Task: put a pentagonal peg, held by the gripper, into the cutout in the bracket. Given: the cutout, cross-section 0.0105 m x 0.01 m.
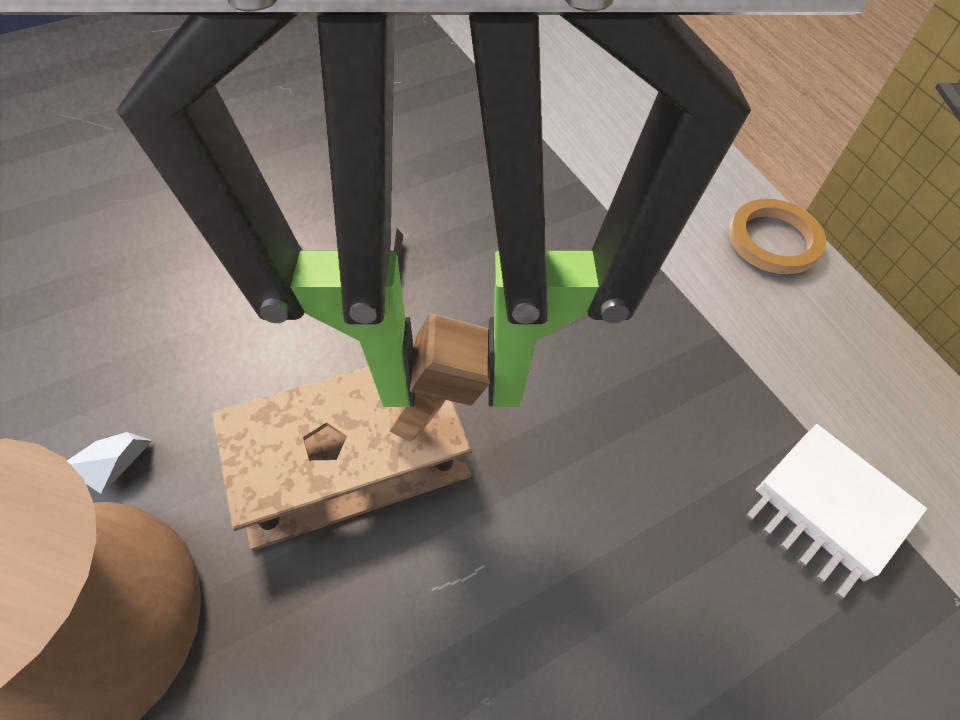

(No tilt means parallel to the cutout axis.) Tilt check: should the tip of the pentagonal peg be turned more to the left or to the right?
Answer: right
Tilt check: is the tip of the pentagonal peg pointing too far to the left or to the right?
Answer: left
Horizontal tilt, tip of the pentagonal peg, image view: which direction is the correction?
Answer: Right
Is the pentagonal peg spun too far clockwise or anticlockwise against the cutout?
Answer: clockwise
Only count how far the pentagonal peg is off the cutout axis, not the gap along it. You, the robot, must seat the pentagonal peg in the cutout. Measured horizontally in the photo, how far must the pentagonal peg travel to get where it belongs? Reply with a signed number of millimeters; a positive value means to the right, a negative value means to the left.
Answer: -19 mm
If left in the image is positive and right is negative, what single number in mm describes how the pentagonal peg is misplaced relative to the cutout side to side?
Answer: -19 mm
